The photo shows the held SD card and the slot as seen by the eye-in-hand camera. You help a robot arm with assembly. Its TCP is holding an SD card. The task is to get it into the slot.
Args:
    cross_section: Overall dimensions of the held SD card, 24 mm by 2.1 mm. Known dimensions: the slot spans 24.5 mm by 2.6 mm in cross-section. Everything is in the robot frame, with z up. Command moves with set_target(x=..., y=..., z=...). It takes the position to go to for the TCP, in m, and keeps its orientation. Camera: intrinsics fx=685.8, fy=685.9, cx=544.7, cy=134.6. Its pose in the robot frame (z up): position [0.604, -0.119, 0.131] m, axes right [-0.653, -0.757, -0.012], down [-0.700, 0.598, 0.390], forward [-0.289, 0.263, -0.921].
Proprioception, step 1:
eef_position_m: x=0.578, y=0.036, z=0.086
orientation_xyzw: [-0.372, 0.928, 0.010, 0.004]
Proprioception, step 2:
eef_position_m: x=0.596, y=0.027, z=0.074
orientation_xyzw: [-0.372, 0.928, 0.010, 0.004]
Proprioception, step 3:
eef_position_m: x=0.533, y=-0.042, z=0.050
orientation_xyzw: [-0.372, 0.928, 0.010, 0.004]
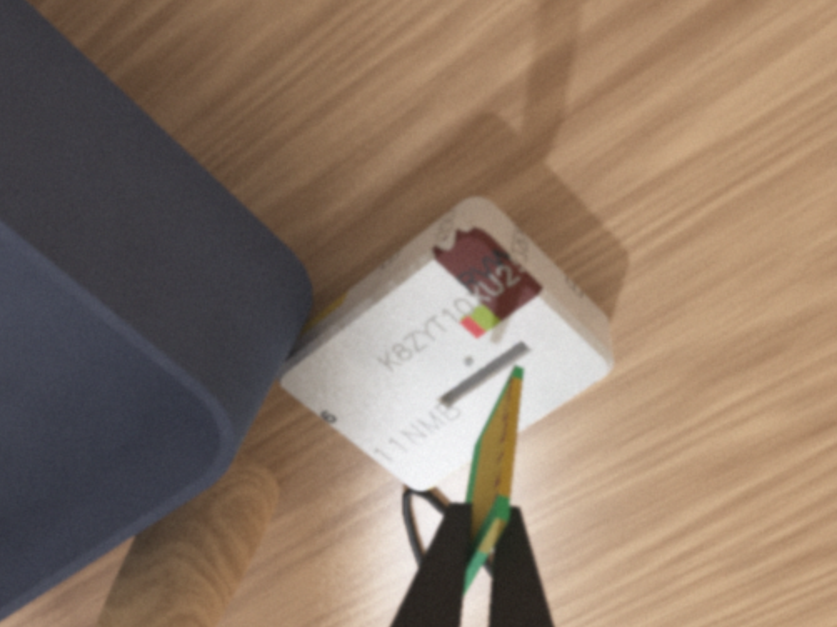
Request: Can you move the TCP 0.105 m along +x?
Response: set_target(x=0.638, y=-0.042, z=0.050)

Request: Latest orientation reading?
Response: [-0.372, 0.928, 0.010, 0.004]
